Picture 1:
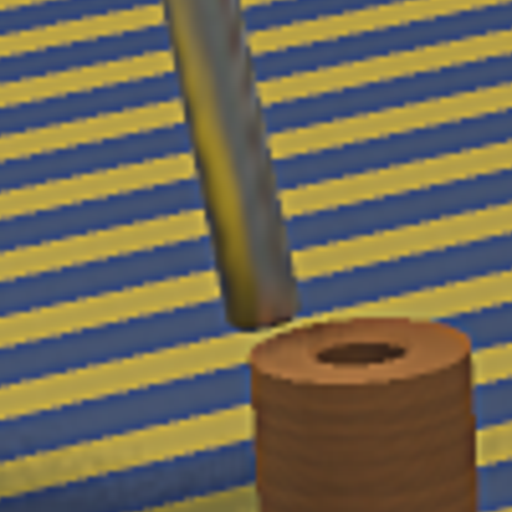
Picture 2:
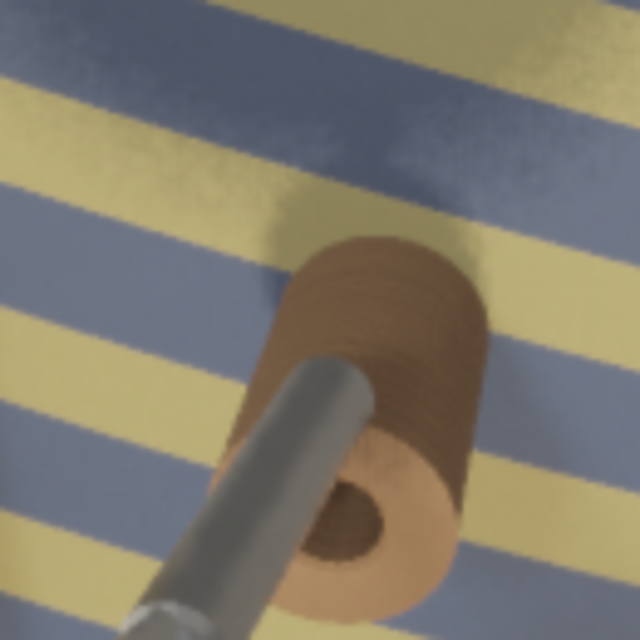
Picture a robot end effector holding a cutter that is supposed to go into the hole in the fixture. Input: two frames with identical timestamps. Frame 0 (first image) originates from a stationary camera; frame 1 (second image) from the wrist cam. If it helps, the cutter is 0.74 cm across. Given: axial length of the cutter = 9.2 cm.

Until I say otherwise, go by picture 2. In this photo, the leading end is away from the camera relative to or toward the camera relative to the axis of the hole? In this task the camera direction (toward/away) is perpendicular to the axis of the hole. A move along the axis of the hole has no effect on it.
Toward

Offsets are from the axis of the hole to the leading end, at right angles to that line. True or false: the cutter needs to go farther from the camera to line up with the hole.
True

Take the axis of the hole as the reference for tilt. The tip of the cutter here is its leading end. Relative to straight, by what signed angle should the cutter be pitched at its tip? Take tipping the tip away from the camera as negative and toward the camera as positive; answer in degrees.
+4°

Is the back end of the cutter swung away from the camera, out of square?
No
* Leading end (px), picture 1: (265, 321)
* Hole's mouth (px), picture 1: (359, 350)
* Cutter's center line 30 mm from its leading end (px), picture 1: (205, 25)
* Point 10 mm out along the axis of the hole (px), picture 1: (354, 249)
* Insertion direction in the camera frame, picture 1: [0.09, 0.93, 0.34]
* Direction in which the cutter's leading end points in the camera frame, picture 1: [0.22, 0.92, 0.33]
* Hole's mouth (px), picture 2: (331, 524)
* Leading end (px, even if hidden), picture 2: (331, 394)
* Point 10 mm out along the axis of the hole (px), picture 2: (312, 592)
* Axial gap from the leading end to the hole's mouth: 0.5 mm
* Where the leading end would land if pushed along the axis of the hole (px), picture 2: (332, 391)
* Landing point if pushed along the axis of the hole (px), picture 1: (265, 326)

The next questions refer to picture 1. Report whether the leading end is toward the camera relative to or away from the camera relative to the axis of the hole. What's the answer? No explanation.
Away

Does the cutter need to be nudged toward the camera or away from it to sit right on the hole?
Toward it

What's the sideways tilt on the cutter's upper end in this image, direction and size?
Left, 8°
